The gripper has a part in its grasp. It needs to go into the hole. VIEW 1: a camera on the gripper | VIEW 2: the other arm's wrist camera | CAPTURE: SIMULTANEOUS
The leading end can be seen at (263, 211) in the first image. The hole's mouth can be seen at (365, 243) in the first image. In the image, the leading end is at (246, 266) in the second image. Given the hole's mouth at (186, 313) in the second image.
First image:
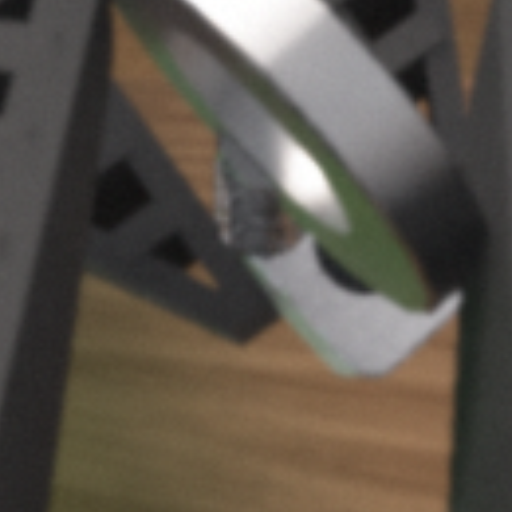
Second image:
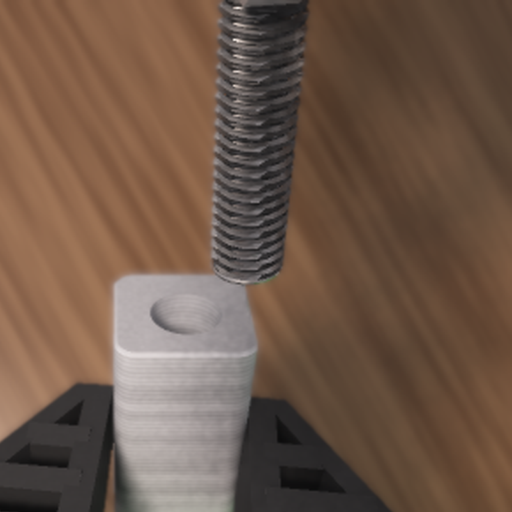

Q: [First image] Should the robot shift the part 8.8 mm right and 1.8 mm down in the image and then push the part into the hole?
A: Not yet. Tilt the part's back end 4° down in the image, pivoting on its leading end. Then make that move, and push it straight in.
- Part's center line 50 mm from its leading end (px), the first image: (289, 68)
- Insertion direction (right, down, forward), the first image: [0.07, 0.16, 0.99]
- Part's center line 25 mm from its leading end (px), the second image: (263, 17)
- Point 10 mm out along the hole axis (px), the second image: (191, 240)
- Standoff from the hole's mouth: 10.9 mm
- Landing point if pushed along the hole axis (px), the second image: (236, 348)
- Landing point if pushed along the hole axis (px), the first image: (261, 222)
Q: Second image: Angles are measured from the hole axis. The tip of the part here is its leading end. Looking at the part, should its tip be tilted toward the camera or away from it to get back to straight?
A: toward
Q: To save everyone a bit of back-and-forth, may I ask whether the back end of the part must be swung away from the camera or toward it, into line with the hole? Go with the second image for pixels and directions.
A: Away
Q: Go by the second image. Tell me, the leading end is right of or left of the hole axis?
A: Right
